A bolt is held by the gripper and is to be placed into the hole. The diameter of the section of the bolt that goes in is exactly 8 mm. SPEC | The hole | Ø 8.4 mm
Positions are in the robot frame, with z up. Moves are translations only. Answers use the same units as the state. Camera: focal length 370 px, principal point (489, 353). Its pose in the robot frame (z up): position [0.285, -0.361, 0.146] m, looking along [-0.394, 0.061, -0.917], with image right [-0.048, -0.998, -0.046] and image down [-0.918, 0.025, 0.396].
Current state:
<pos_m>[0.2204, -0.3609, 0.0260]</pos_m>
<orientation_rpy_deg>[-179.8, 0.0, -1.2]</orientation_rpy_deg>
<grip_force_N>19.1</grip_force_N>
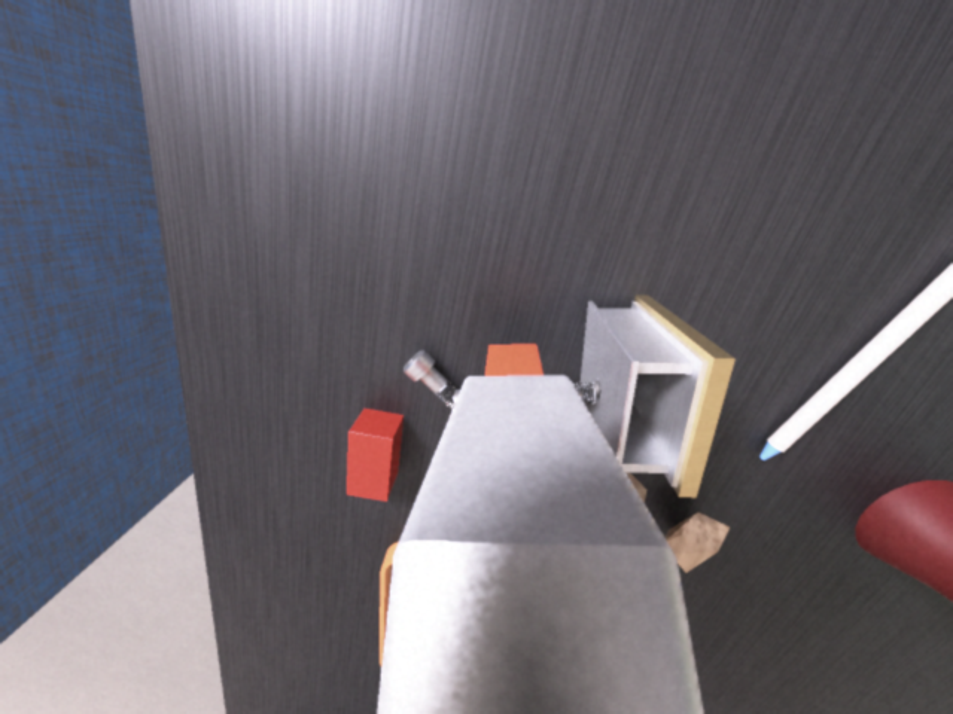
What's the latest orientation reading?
[-179.8, 0.0, -1.2]
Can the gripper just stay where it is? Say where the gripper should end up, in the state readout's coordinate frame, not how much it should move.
[0.2204, -0.3609, 0.0260]
